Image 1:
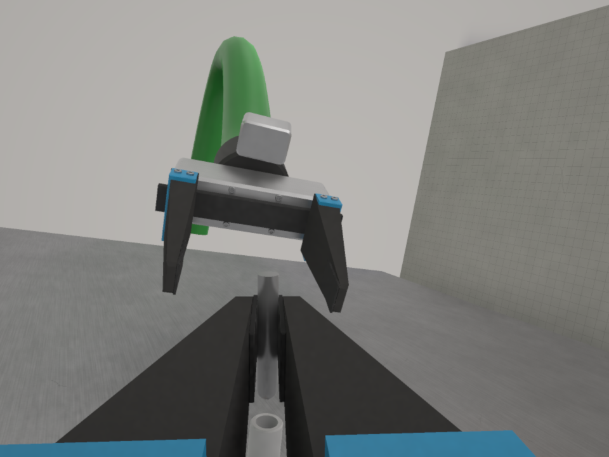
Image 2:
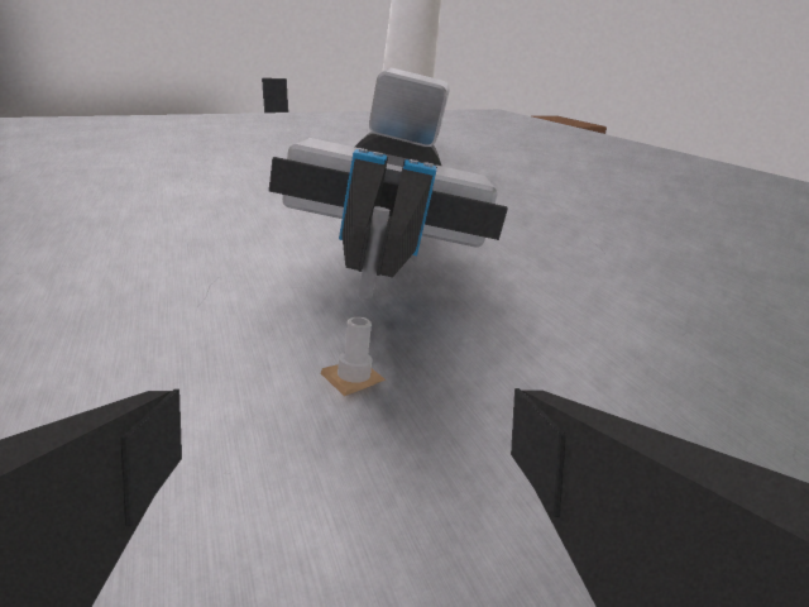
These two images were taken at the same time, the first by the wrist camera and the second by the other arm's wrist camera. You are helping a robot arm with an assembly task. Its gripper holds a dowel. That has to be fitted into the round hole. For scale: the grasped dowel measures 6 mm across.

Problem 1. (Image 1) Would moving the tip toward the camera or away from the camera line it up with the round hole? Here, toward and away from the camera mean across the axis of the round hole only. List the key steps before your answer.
Image 1: tip at (266, 398), round hole at (266, 421)
Image 2: tip at (364, 299), round hole at (359, 321)
Let g be the gap along the axis, d the offset away from image 1's camera, and s the offset to the right in image 1
s ≈ -0.7 mm
In image 1 it looks 6.3 mm out along the axis: 0.85 g + 0.53 d = 6.3
In image 2 it looks 8.9 mm out along the axis: 0.91 g - 0.41 d + 0.04 s = 8.9
Solving: g = 8.8 mm, d = -2.2 mm
So: Away
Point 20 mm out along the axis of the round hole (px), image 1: (272, 359)
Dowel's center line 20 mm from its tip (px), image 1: (267, 333)
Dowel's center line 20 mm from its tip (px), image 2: (373, 252)
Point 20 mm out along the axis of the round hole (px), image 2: (364, 275)
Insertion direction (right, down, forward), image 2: [-0.12, 0.92, 0.38]
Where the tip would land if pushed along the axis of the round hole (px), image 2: (362, 319)
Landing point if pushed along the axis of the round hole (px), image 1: (264, 425)
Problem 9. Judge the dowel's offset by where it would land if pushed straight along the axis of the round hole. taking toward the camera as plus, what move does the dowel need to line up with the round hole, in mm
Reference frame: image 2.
+2.1 mm
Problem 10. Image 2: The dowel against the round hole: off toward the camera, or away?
away
